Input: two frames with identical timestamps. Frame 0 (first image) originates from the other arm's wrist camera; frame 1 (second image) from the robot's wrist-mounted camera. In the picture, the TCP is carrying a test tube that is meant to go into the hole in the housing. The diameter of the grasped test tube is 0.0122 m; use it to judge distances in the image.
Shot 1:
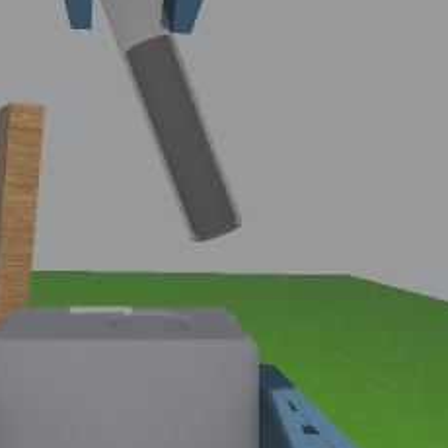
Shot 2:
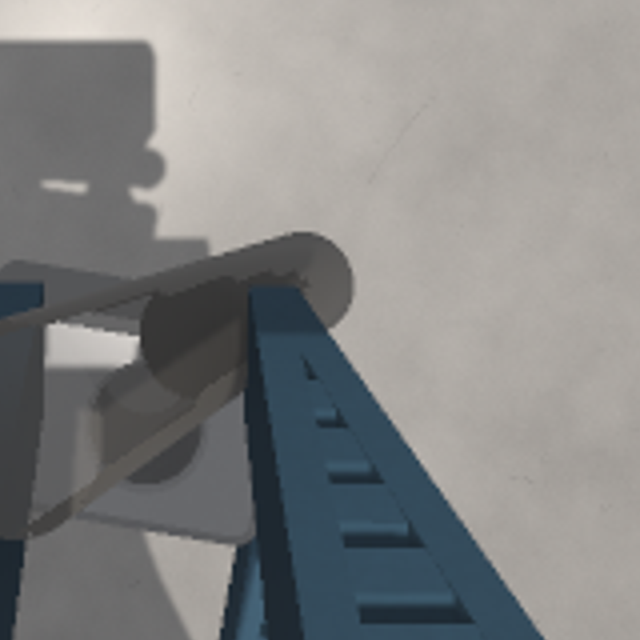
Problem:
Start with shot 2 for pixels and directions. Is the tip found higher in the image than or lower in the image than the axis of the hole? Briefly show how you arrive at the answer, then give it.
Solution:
Tip at x=307, y=281, hole at x=146, y=426
Gap along the axis ≈ 13.6 mm
Pushed straight in, it lands at x=293, y=266
Its miss has a component of 160.3 px up in the image
Scale that way ≈ 7.74 px/mm
Offset = 160.3 / 7.74 = 20.7 mm
So: higher
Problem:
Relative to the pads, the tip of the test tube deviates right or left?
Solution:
right
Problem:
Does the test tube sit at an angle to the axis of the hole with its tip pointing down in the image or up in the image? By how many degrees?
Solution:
down, 2°
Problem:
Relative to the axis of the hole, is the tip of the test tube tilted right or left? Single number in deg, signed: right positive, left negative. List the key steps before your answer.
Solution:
Tip at x=307, y=281
50 mm back along its center line: x=173, y=347
If it were straight, that would be at x=391, y=377
The difference has a component of 213.3 px left
At about 12.09 px/mm, that's 213.3 / 12.09 = 17.6 mm
Its rear end leans asin(17.6 / 50) = 21° that way, so its tip points right
So: 21
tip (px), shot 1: x=217, y=232
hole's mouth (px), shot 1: x=148, y=320
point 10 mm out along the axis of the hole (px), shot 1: x=148, y=265
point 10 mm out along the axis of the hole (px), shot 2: x=145, y=449
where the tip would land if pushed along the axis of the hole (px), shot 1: x=217, y=293
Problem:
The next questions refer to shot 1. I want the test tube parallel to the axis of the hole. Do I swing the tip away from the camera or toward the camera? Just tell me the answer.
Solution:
toward
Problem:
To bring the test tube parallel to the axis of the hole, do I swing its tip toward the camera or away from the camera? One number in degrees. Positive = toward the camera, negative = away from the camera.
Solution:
4
